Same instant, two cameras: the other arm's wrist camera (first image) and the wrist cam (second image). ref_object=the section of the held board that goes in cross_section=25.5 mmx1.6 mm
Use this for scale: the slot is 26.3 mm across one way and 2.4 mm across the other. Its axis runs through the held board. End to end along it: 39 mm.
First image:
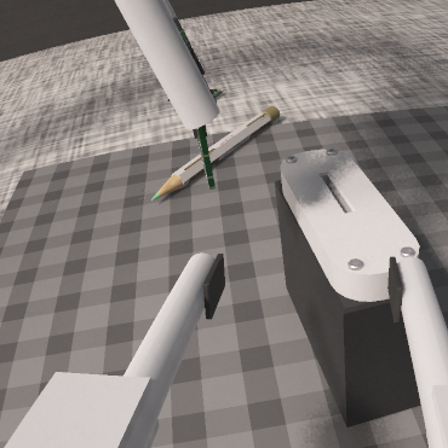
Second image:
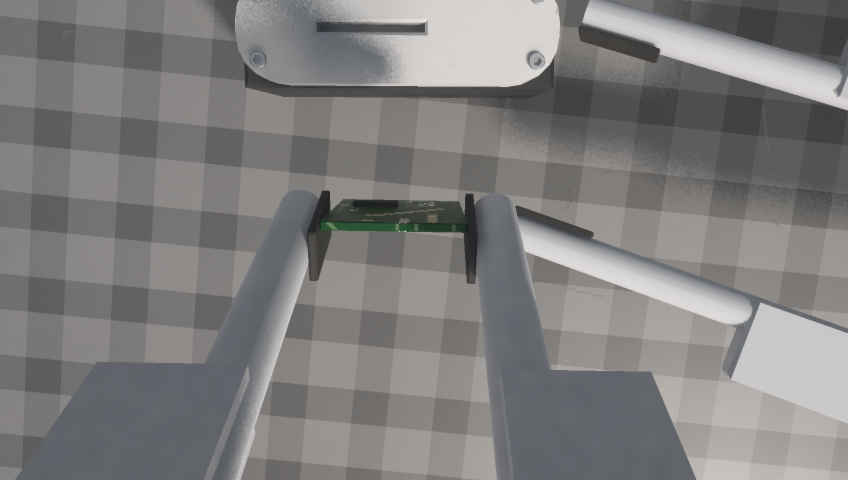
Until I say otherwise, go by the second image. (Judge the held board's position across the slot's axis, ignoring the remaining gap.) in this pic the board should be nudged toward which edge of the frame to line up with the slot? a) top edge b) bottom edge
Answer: a

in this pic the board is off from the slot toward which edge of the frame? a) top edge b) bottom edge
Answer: b

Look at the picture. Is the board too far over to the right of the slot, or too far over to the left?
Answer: right
